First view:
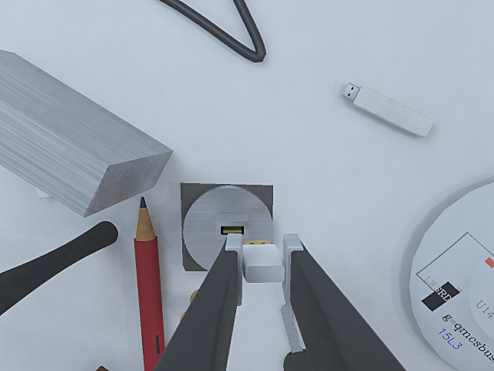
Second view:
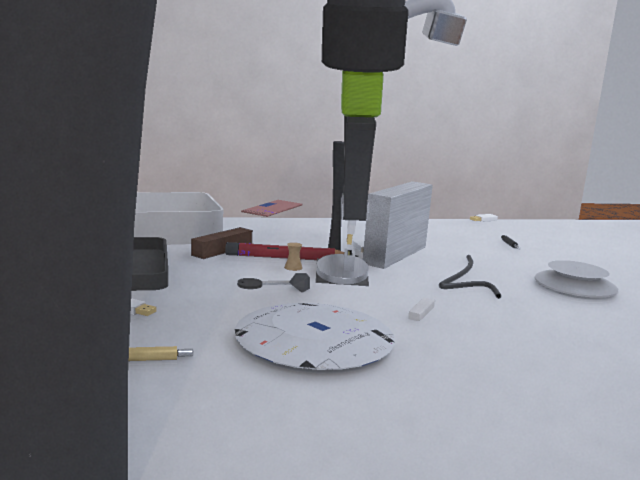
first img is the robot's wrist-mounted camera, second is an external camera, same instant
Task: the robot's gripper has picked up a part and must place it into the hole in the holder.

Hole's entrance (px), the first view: (232, 230)
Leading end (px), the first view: (256, 244)
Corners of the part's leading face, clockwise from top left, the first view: (244, 240), (268, 240), (268, 249), (244, 249)
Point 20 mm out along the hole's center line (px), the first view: (231, 241)
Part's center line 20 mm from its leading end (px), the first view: (260, 257)
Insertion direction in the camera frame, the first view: [-0.02, -0.16, 0.99]
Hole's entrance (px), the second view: (349, 252)
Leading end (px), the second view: (349, 241)
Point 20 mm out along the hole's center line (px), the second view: (351, 234)
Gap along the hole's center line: 17.5 mm
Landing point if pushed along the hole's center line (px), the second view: (347, 258)
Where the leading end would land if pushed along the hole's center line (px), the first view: (255, 234)

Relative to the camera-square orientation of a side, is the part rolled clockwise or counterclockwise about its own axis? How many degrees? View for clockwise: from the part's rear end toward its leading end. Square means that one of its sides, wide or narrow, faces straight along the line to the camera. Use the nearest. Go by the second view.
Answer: Can't tell exactly from this view: probably between 8.0 degrees clockwise and 29.0 degrees counterclockwise. A closer look or another angle would help.

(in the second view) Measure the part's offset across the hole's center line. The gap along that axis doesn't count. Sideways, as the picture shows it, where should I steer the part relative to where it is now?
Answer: Further right

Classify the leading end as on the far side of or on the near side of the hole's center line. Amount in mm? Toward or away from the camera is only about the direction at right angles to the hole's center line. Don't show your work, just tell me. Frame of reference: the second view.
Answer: 12.2 mm to the near side

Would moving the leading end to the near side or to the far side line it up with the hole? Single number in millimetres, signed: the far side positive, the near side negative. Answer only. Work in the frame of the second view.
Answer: 12.2

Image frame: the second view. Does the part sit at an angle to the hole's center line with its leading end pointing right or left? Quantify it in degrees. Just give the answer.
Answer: 2.6 degrees left
